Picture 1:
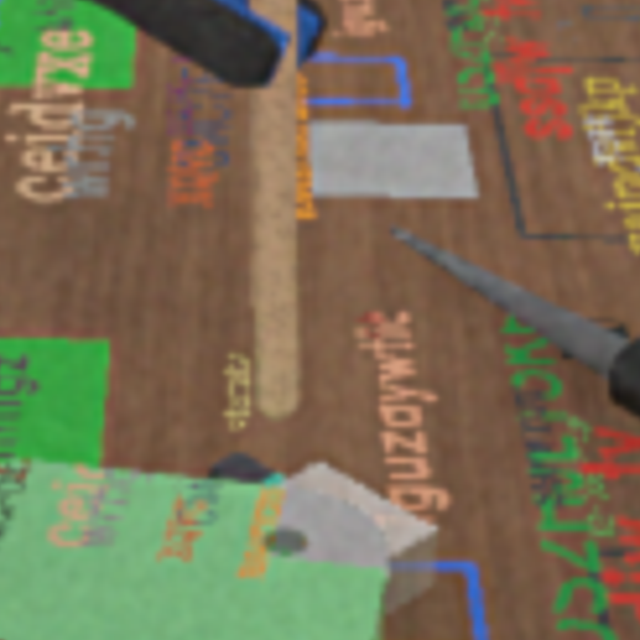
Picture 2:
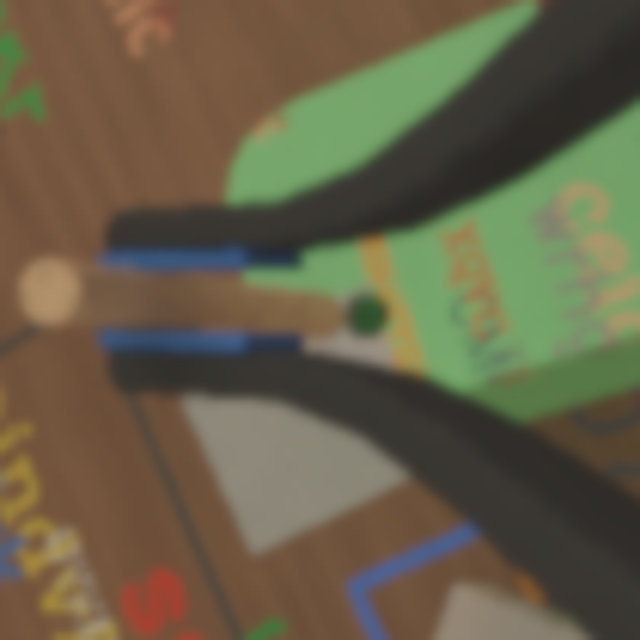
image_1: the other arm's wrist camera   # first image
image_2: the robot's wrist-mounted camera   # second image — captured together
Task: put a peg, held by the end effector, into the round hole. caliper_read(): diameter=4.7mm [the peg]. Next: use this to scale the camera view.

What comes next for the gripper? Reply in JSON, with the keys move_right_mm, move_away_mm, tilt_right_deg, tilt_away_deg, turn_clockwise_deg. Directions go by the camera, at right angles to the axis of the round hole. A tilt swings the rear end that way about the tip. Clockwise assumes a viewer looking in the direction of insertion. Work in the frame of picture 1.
{"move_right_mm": 1.5, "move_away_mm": -2.5, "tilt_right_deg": 3, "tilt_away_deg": -5, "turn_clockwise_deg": 0}
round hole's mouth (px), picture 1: (285, 541)
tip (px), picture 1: (277, 415)
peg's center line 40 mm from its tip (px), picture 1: (273, 61)
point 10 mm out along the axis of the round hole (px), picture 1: (288, 466)
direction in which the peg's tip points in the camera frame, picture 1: [-0.02, 0.91, 0.42]
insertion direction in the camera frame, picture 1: [-0.07, 0.86, 0.50]
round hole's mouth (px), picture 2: (366, 315)
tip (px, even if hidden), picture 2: (327, 317)
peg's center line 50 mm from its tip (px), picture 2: (105, 296)
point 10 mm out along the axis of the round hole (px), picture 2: (325, 305)
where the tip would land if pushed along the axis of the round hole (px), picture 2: (388, 330)
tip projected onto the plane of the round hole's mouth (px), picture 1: (272, 528)
